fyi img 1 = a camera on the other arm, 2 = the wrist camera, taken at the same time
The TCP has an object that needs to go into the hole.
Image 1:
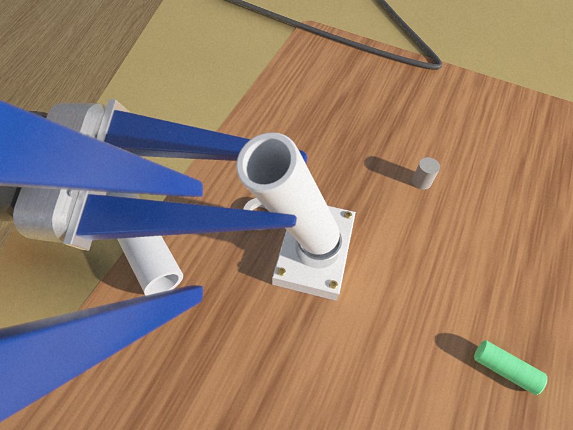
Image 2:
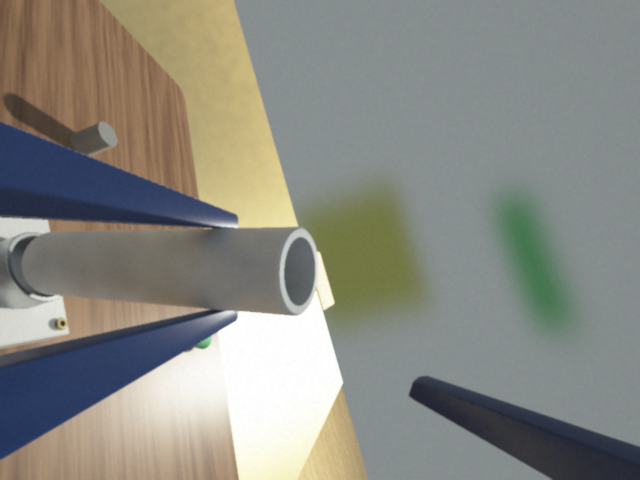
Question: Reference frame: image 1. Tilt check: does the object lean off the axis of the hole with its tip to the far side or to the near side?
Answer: Far side
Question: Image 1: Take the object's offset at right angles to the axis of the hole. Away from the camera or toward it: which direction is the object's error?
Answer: Toward the camera.
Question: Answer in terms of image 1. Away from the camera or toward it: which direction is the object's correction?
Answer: Away from the camera.
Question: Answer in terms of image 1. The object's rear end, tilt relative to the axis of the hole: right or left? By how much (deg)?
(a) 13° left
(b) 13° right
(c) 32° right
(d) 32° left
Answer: a
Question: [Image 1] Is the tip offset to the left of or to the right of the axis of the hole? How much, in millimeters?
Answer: 1.0 mm left
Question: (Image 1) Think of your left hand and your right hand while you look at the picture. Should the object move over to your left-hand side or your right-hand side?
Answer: It should move over to the right-hand side.
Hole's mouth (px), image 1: (319, 239)
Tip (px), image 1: (319, 234)
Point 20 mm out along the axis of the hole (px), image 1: (322, 225)
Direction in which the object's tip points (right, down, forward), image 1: [0.25, 0.30, 0.92]
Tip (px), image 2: (56, 263)
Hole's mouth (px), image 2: (42, 266)
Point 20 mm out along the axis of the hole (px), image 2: (77, 254)
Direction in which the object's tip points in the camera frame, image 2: [-0.91, 0.00, 0.42]
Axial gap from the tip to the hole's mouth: 9.0 mm
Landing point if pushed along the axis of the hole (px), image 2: (40, 268)
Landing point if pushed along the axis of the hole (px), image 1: (317, 240)
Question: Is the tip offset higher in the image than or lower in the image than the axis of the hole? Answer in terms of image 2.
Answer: Lower
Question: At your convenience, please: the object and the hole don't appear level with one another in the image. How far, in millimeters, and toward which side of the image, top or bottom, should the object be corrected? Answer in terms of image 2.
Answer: Toward the top, 0.8 mm
